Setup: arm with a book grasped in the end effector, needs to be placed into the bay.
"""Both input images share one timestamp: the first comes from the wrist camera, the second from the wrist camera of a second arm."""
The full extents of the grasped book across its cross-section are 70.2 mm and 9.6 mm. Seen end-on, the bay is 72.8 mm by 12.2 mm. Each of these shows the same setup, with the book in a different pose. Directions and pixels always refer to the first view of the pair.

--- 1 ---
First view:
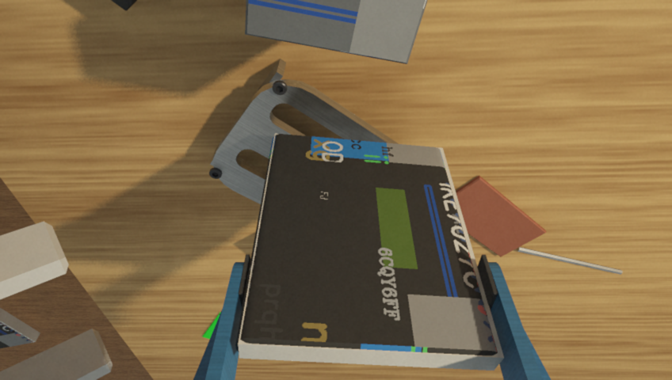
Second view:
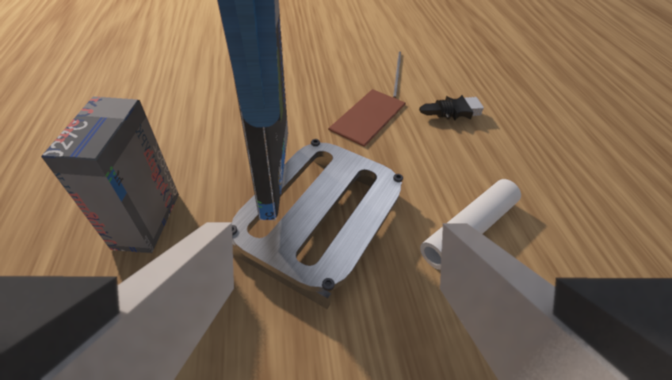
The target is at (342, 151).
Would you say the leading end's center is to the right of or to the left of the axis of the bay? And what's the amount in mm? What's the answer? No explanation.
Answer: Right, 6.4 mm
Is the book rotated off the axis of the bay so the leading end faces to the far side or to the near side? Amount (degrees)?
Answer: 0 degrees
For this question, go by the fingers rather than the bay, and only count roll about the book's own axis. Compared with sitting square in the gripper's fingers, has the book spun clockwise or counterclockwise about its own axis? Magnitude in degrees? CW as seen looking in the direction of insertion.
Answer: Clockwise, 6 degrees
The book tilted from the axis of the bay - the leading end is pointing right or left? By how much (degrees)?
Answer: Left, 1 degree
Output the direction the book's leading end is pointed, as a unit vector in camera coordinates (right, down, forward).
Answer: [0.00, -0.68, 0.73]

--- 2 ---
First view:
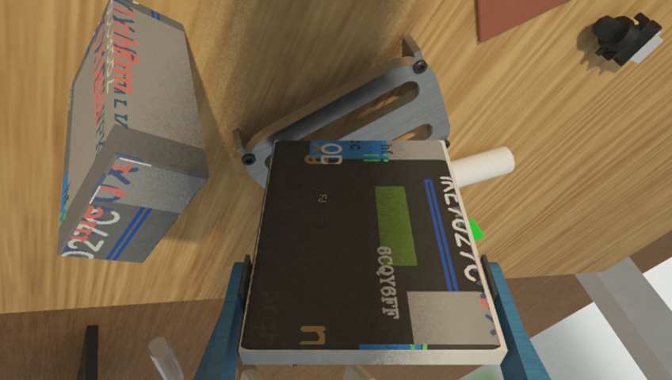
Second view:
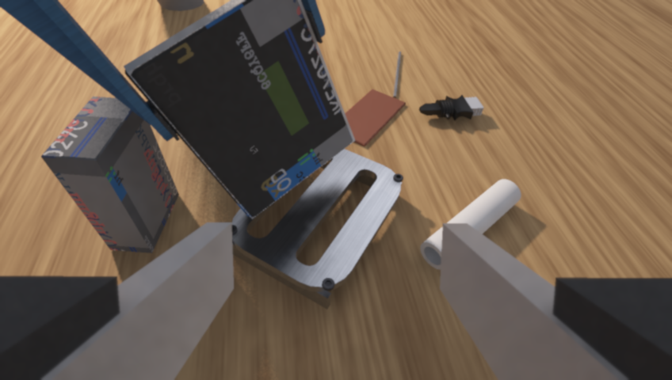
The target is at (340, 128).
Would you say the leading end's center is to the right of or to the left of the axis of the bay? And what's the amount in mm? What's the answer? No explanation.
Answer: Right, 3.1 mm
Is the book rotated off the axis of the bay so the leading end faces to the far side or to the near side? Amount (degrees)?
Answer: Far side, 16 degrees
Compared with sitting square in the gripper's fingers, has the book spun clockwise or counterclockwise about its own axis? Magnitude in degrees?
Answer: 0 degrees
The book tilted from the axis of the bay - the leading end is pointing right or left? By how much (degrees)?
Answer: Right, 13 degrees
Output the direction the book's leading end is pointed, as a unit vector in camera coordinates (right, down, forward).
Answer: [0.00, -0.68, 0.73]
